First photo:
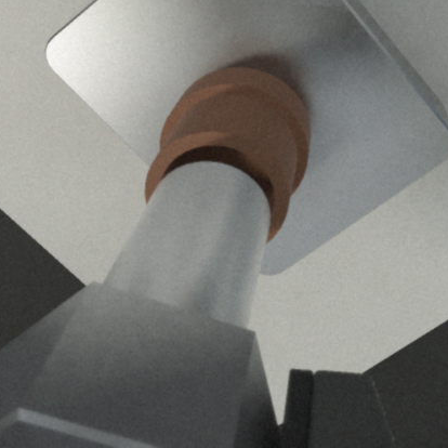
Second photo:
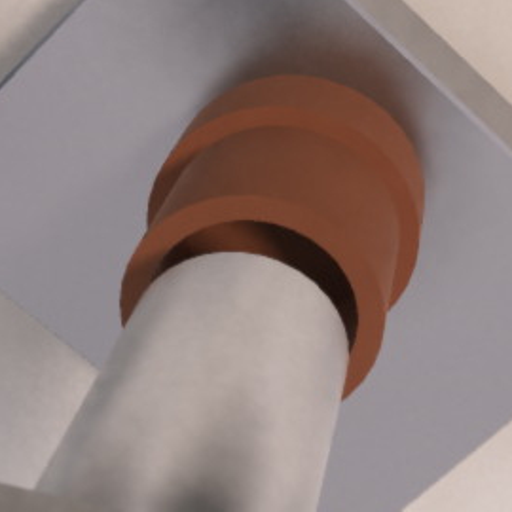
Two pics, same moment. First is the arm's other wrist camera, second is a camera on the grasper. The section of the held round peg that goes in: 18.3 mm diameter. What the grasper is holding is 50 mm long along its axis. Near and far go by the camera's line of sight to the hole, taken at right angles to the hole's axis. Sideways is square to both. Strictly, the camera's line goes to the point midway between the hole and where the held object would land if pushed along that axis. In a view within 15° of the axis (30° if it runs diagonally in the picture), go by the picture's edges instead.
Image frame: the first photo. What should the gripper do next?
It's lined up and straight, so guide it straight in.
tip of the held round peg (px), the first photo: [210, 215]
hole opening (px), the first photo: [217, 197]
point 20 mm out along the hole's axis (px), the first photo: [186, 277]
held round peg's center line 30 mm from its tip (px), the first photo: [152, 367]
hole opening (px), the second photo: [252, 315]
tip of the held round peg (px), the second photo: [238, 350]
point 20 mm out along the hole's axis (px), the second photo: [196, 464]
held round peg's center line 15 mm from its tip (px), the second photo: [193, 468]
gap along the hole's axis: 5.3 mm
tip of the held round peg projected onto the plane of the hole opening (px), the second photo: [251, 315]
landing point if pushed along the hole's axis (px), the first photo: [217, 196]
